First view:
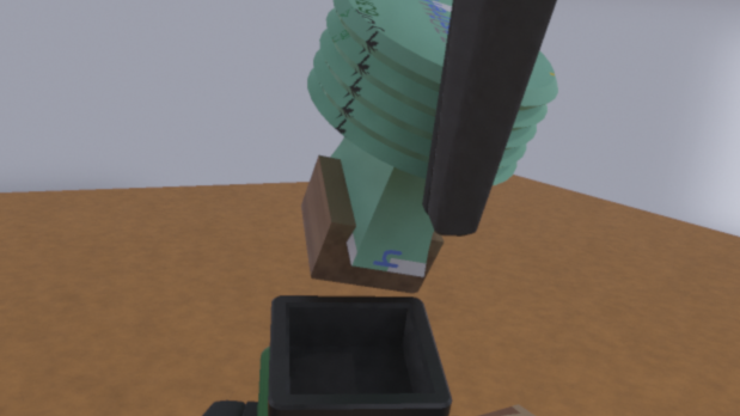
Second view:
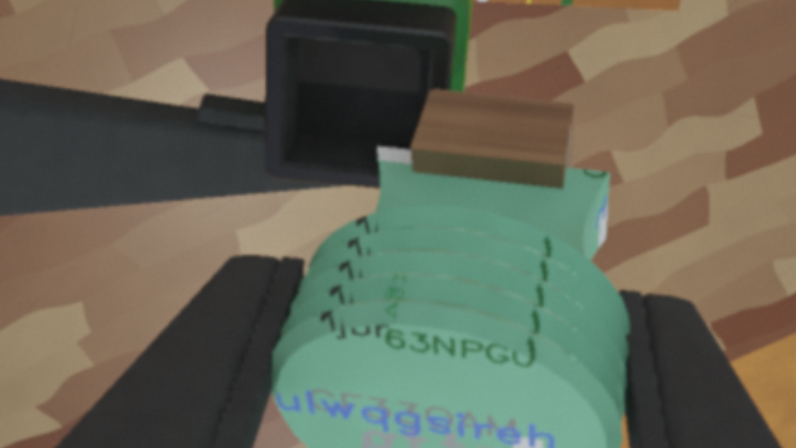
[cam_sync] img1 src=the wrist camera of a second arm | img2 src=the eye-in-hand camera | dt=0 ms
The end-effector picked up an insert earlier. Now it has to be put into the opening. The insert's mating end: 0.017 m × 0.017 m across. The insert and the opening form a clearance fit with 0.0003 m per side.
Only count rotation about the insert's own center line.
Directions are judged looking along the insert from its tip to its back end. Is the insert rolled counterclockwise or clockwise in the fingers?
clockwise

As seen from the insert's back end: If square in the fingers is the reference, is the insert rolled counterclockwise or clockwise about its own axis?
counterclockwise

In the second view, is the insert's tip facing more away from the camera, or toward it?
away

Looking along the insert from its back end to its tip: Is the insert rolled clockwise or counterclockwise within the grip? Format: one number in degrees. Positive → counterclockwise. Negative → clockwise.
+6
